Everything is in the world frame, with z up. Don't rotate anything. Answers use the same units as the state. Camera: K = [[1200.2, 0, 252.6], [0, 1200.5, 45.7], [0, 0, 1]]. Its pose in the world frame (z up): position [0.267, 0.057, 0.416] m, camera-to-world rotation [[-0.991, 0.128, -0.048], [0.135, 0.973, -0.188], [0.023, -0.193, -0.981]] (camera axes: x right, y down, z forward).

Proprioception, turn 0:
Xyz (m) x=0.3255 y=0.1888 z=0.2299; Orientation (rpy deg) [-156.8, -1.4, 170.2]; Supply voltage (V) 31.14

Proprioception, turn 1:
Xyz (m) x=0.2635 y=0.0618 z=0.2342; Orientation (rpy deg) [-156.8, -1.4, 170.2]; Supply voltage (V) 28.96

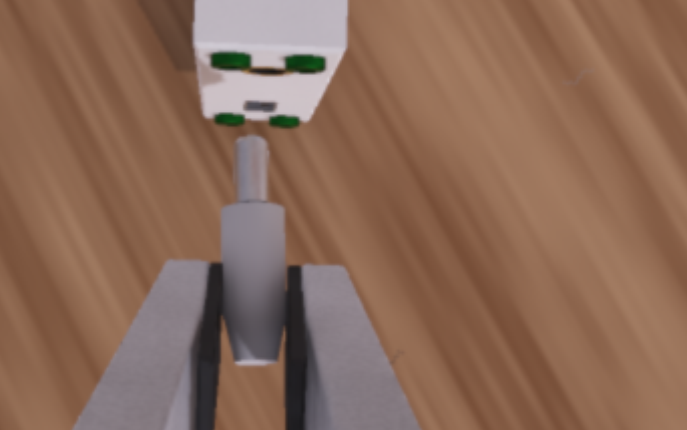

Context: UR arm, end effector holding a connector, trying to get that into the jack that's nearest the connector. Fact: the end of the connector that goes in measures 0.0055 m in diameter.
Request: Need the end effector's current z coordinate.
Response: 0.2342
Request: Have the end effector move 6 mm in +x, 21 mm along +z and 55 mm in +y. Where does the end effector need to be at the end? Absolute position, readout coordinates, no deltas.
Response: x=0.2695 y=0.1168 z=0.2552
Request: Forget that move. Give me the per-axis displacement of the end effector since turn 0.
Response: x=-0.0620 y=-0.1270 z=0.0043
